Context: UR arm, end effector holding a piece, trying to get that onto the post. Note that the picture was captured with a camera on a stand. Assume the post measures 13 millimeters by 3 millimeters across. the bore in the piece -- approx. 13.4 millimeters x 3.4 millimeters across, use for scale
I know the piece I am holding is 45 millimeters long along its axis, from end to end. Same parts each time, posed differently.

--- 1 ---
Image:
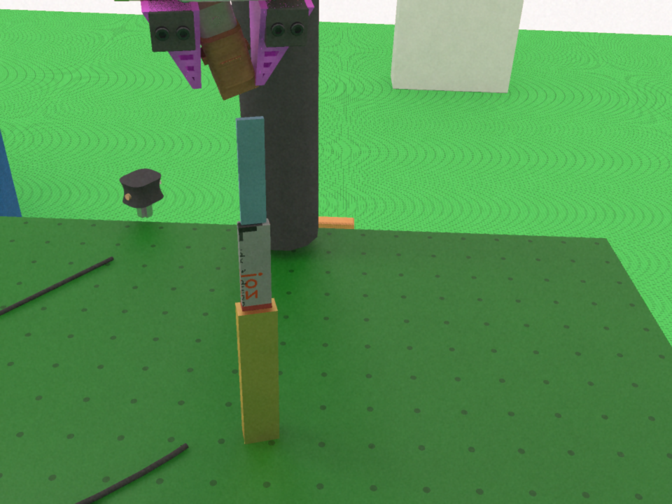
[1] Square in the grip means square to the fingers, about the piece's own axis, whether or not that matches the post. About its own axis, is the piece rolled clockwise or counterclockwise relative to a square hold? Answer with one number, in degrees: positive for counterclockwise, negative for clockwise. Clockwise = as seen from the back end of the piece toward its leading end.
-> +8.3

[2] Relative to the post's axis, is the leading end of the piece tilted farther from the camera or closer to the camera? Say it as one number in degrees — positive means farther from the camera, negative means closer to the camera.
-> +16.9

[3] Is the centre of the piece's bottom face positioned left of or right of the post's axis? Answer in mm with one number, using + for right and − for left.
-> -4.4

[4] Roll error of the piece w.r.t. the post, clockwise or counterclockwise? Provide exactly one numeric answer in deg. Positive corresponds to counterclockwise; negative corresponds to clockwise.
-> +6.2

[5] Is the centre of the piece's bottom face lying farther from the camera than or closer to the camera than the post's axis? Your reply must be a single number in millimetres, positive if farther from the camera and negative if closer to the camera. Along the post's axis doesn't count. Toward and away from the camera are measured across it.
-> -0.7
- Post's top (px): [249, 118]

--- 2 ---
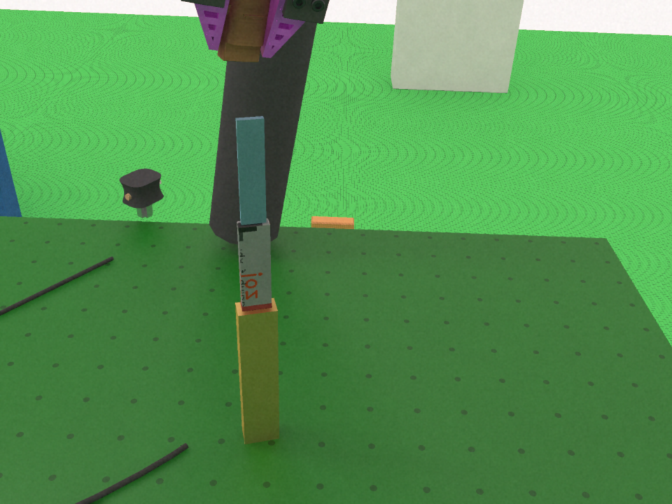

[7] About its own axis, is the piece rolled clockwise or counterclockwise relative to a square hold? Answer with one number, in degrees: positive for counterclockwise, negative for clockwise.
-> +16.2

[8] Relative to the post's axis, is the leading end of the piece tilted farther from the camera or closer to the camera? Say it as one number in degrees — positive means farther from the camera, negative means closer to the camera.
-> -1.0

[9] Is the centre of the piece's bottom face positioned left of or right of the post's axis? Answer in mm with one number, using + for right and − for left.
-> -4.3

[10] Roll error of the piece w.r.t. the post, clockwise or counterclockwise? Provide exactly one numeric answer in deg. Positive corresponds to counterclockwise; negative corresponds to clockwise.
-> +16.2

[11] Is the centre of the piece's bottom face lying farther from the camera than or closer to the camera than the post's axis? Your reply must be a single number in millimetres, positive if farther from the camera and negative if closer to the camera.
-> -0.2
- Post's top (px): [249, 118]

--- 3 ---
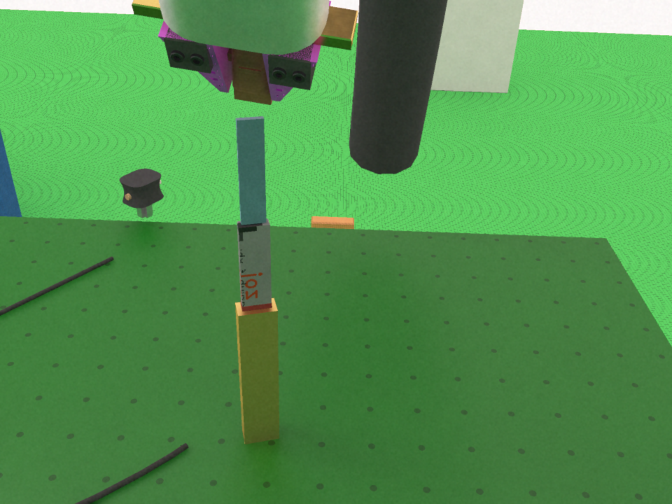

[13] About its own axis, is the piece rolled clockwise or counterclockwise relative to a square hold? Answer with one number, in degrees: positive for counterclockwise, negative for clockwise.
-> 0.0

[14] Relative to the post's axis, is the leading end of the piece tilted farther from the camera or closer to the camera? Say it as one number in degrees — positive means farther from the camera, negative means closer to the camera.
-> +17.8

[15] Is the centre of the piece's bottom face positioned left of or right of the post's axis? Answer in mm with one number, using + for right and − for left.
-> +2.3

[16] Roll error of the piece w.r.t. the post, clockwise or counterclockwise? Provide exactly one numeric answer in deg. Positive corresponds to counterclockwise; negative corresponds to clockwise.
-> -22.1

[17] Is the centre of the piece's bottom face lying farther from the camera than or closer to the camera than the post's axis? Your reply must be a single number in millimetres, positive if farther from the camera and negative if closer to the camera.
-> -1.4
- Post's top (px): [249, 118]

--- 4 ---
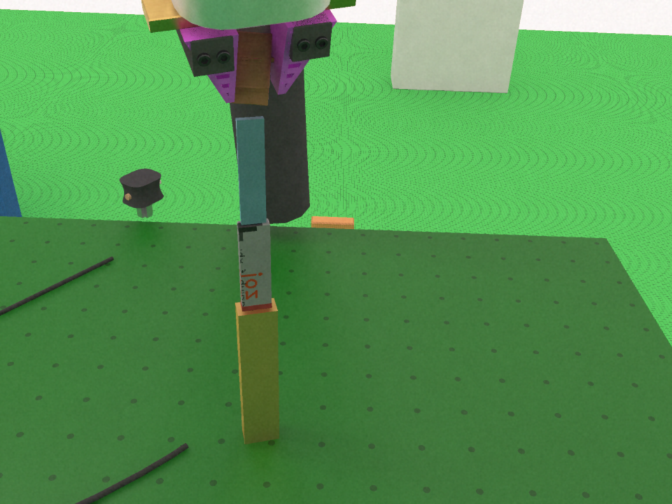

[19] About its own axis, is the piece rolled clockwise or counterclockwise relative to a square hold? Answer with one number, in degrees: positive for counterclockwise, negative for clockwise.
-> -14.1

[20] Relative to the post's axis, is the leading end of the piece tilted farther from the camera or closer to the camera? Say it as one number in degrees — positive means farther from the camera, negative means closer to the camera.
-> -8.2

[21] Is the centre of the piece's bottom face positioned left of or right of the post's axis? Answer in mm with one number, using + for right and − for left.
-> -0.1

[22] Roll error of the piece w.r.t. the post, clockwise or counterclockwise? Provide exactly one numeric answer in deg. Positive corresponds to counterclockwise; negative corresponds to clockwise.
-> -8.5

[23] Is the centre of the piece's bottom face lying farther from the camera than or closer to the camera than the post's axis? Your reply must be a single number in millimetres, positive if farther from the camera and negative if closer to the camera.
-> +1.8
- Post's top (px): [249, 118]

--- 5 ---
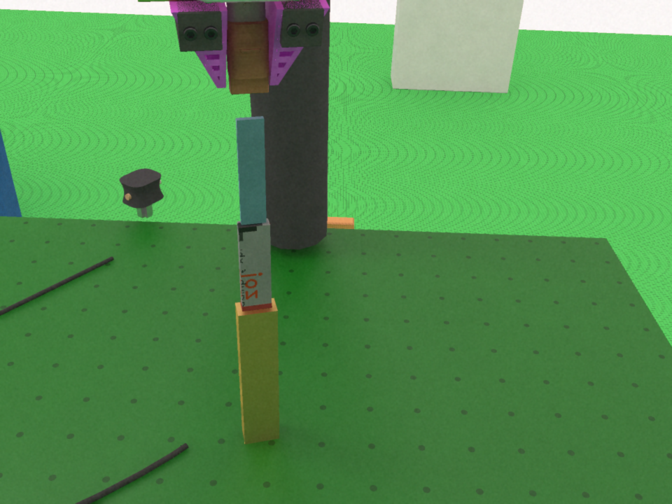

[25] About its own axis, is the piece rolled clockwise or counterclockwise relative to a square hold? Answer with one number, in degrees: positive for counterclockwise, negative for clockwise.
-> 0.0

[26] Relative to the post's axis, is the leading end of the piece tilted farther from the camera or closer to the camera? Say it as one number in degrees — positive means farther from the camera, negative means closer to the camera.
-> 0.0

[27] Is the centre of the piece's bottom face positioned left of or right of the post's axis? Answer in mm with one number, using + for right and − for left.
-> 0.0

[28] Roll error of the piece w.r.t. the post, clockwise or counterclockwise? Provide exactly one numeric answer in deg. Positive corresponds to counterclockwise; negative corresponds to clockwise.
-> 0.0

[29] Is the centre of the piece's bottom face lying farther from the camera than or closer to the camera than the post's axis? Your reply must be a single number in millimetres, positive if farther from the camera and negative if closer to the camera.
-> 0.0
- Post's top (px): [249, 118]

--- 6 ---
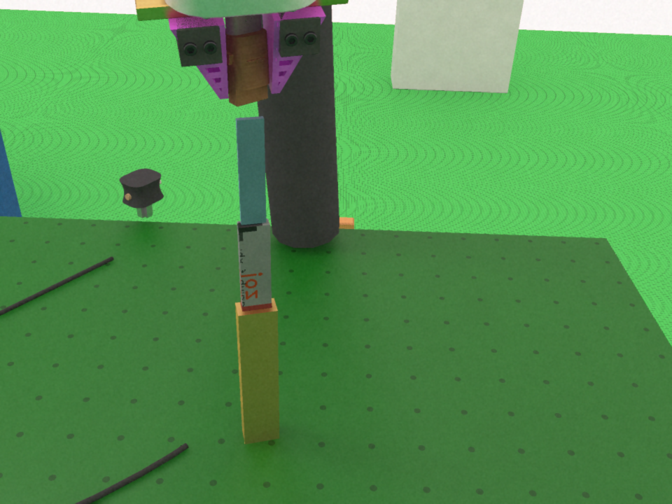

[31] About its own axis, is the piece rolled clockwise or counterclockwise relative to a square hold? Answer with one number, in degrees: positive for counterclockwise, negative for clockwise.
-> +24.4

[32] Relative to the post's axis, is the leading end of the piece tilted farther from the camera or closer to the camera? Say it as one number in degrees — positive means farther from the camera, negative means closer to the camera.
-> +0.4

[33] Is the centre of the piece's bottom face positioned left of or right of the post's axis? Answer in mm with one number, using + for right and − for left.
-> -0.2

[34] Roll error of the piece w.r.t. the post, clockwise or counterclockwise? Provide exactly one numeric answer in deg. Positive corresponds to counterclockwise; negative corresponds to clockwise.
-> +24.4

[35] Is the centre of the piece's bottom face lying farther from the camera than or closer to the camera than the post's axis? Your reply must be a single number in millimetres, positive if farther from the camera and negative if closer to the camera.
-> +3.3
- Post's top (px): [249, 118]

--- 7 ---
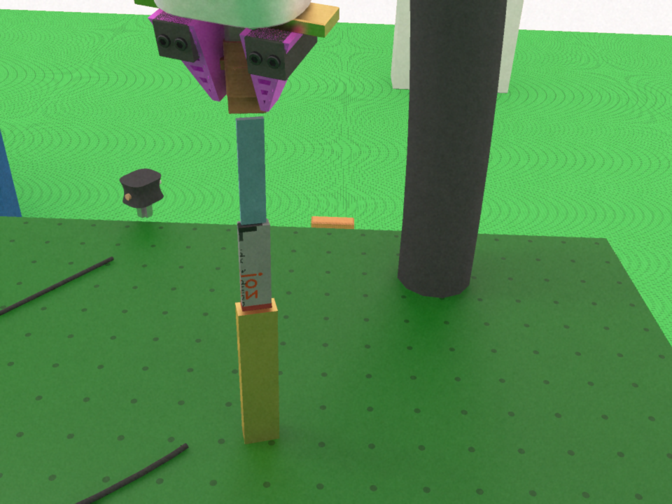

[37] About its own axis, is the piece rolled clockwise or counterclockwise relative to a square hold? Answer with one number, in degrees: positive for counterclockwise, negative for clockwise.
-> +24.7

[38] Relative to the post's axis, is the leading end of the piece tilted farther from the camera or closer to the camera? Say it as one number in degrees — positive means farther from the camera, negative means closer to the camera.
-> -6.9

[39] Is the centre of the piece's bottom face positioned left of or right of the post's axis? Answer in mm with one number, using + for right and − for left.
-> -0.8

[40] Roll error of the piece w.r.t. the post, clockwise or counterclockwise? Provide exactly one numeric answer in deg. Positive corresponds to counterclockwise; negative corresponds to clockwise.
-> -10.0

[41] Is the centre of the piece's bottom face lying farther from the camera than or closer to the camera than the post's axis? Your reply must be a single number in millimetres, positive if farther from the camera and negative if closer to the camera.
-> -2.9
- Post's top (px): [249, 118]

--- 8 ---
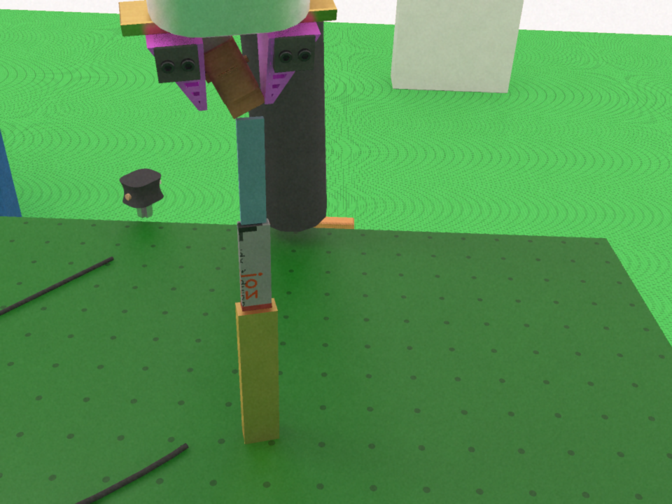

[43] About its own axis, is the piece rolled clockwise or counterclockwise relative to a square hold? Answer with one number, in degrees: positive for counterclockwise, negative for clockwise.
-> -1.3

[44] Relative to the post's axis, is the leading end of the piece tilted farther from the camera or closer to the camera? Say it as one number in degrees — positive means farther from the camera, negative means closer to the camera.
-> -3.8

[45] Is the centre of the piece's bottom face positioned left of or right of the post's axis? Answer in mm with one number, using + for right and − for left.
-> 0.0

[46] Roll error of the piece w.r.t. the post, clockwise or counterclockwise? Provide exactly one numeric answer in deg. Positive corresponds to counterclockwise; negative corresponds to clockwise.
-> 0.0

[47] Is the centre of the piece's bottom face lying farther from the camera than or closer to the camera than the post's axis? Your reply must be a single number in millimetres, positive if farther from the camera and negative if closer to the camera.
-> -0.1
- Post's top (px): [249, 118]
